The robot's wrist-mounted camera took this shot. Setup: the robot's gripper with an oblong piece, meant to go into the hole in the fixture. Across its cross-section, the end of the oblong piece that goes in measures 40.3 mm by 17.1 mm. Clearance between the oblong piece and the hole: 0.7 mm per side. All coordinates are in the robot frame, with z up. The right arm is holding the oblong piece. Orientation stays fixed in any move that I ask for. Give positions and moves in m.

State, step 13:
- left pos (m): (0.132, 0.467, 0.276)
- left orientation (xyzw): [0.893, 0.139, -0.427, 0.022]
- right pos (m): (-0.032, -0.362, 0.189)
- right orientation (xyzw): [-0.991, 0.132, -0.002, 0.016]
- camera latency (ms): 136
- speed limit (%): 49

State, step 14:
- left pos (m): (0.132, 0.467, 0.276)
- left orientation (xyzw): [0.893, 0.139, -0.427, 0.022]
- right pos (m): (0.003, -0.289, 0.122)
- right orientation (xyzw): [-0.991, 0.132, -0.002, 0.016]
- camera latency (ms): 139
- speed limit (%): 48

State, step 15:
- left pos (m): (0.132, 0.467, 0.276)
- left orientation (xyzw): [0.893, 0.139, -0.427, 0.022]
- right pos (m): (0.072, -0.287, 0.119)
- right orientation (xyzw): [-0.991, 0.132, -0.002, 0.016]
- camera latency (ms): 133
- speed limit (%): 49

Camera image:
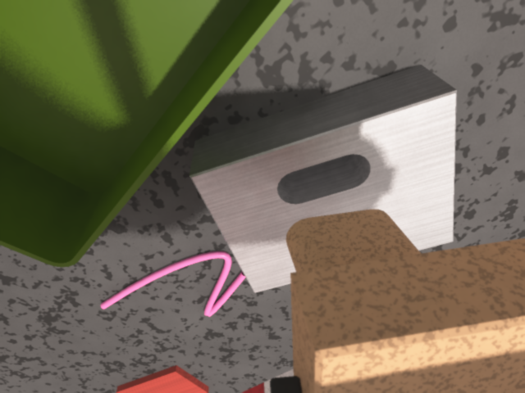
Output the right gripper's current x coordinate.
0.072 m
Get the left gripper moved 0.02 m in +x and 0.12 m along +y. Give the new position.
(0.152, 0.587, 0.276)
